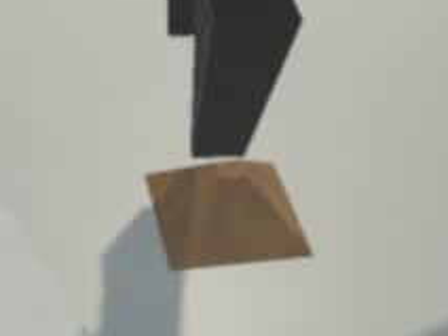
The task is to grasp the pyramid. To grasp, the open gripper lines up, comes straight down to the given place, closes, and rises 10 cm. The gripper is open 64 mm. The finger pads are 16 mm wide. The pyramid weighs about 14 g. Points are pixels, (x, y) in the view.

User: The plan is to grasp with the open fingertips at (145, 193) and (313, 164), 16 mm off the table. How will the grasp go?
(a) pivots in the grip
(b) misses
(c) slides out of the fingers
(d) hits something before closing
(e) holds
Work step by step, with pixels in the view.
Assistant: Way in: clear.
The fingers overlap it by 5 mm from their tips.
They meet a corner or a slope.
That's too steep for friction to hold.
Answer: c
